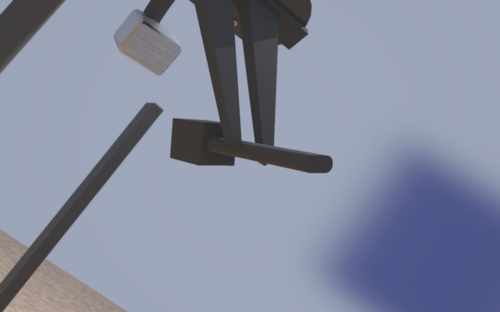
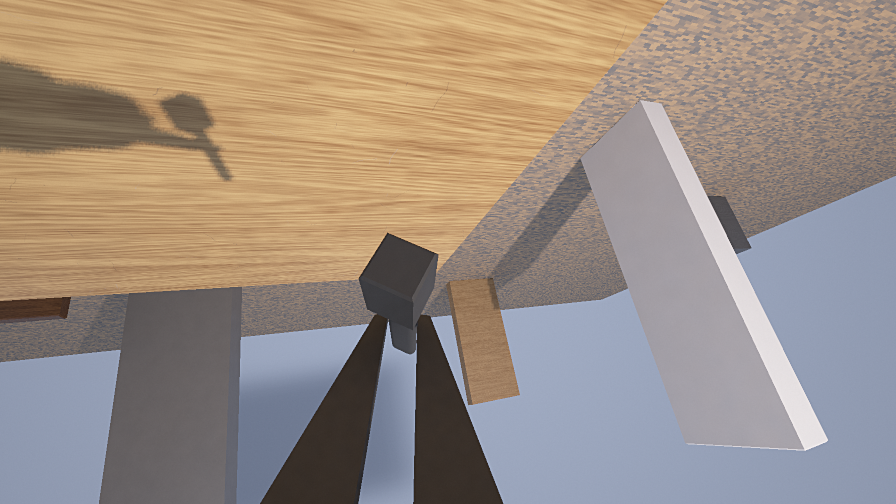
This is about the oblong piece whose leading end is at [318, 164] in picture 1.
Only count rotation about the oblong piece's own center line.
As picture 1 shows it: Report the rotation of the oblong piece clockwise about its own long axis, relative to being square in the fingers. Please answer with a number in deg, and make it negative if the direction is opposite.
-24
